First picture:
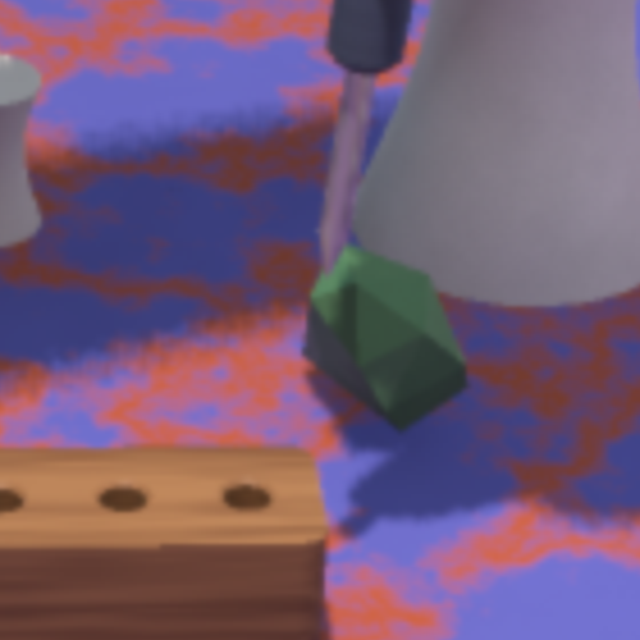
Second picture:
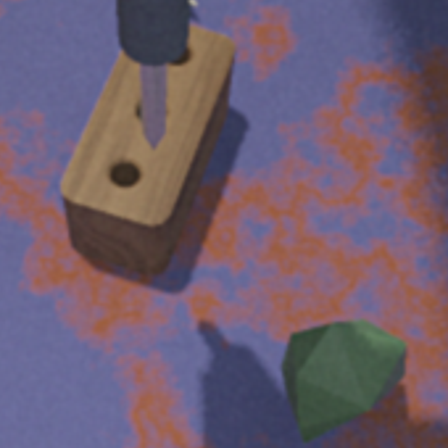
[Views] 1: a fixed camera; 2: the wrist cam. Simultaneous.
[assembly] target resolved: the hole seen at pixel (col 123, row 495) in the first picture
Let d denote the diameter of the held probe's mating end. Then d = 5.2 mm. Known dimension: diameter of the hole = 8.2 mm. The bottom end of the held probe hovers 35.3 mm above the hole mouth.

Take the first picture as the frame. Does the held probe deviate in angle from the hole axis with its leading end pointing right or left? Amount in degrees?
5° left
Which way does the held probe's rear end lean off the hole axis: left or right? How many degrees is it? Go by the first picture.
5° right
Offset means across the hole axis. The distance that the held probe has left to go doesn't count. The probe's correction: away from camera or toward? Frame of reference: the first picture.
Toward the camera.
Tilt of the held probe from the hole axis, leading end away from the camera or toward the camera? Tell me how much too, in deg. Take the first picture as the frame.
2° toward
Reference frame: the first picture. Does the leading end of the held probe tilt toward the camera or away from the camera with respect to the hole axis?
toward
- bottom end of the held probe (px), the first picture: (327, 275)
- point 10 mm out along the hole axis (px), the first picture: (124, 445)
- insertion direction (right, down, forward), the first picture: [-0.04, 0.84, 0.54]
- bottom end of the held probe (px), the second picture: (153, 148)
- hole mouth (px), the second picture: (151, 110)
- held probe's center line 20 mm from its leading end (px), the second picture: (153, 99)
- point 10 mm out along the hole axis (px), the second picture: (151, 87)
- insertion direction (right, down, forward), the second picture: [0.00, 0.38, 0.93]
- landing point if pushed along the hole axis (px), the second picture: (153, 227)
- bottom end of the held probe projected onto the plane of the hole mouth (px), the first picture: (315, 453)
